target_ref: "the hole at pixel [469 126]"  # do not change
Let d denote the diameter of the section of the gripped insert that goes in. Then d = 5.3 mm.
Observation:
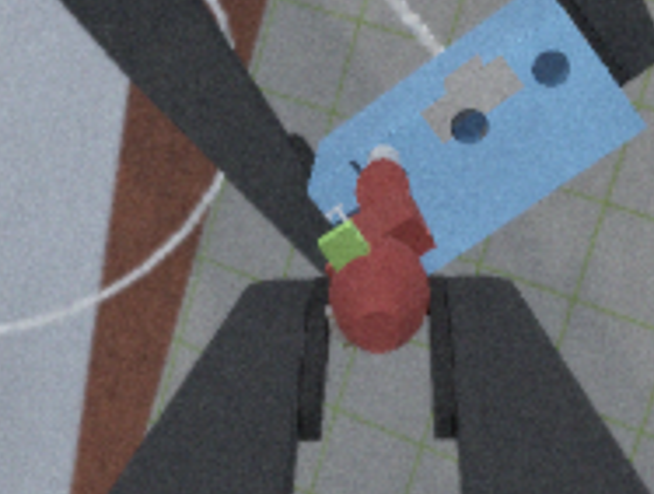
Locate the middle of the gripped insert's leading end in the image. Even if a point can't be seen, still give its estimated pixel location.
[383, 160]
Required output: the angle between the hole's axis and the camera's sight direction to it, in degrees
15
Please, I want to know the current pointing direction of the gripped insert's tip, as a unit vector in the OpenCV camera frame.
[0.05, -0.31, 0.95]
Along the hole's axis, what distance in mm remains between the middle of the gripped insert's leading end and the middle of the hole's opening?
4.3 mm
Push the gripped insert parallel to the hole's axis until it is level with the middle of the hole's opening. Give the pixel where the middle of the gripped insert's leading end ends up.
[384, 153]
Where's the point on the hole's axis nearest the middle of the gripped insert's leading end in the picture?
[471, 133]
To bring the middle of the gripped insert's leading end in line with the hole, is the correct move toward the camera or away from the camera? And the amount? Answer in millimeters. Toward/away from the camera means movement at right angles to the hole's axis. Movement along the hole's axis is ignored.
3.1 mm toward
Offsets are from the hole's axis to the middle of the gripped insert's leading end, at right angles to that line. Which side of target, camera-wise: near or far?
Far.
